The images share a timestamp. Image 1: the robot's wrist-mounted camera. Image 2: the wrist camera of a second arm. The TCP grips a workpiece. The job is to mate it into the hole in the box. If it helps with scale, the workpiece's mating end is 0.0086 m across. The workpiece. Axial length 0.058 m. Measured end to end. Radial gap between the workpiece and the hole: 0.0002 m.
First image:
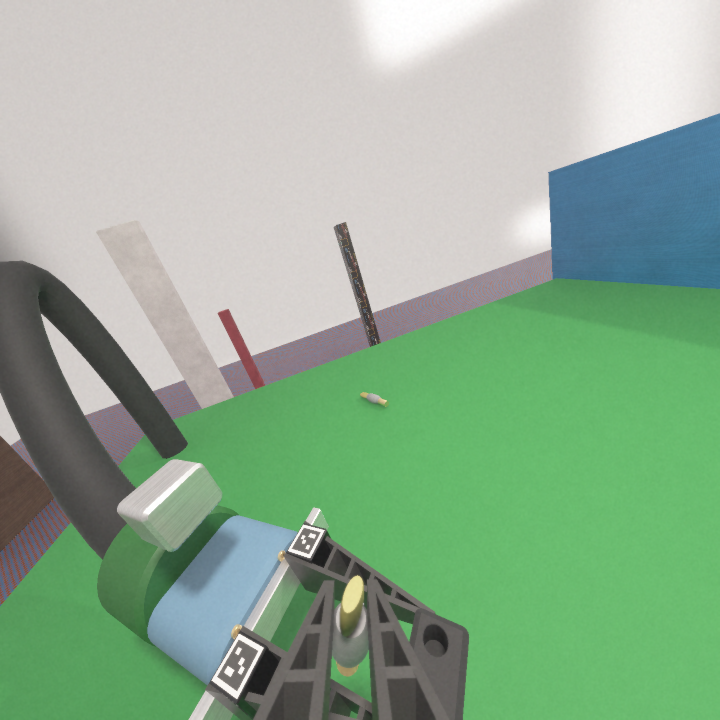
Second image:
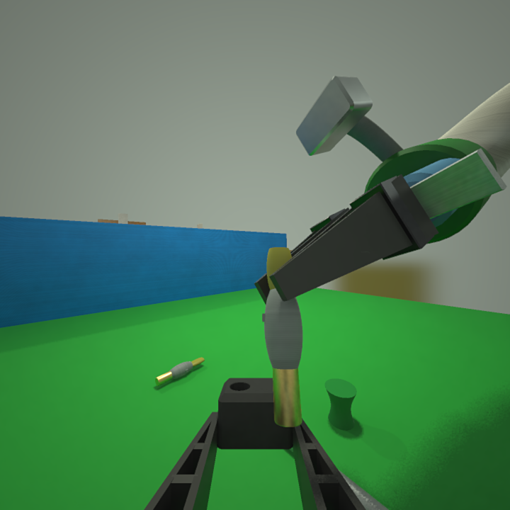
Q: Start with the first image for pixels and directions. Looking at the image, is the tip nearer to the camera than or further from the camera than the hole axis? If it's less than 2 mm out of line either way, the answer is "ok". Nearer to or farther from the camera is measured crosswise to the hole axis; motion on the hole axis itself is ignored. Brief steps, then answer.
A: The first image: tip at [347, 659], hole at [435, 639]
The second image: tip at [288, 421], hole at [240, 386]
Let g be the gap along the axis, d the offset away from the first image's camera, and s the offset to the right in the first image
s ≈ -32.8 mm
In the first image it looks -11.8 mm out along the axis: 0.3 g + 0.89 d + 0.35 s = -11.8
In the second image it looks -9.7 mm out along the axis: 0.93 g - 0.16 d + 0.33 s = -9.7
Solving: g = 1.1 mm, d = -0.7 mm
Final answer: ok

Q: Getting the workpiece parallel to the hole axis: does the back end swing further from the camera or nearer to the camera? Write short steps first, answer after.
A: If it were straight, the workpiece would be seen about 17° from end-on
It's seen about 12° from end-on
Its back end leans 17 - 12 = 5° nearer to the camera, so its tip points further from the camera
Final answer: further

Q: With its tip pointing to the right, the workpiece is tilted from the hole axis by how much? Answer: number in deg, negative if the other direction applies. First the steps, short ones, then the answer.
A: Tip at [347, 659]
50 mm back along its center line: [351, 606]
If it were straight, that would be at [323, 592]
The difference has a component of 27.5 px to the right
At about 3.68 px/mm, that's 27.5 / 3.68 = 7.5 mm
Its back end leans asin(7.5 / 50) = 9° that way, so its tip points to the left
Final answer: -9

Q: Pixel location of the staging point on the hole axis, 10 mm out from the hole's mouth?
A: [435, 628]

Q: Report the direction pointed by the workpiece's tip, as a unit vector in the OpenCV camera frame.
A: [-0.04, 0.84, 0.54]

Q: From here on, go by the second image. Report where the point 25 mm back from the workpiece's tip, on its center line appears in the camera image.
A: [283, 335]

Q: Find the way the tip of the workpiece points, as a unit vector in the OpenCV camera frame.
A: [0.01, 0.93, -0.36]

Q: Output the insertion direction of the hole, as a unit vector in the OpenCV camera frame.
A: [0.00, 0.98, -0.20]

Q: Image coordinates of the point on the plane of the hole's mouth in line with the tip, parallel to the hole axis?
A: [288, 424]

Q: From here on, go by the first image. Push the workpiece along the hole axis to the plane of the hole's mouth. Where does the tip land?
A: [348, 660]

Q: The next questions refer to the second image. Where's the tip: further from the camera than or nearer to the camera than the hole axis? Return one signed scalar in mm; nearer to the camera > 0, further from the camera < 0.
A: 27.7

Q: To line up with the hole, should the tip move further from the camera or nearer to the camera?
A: further
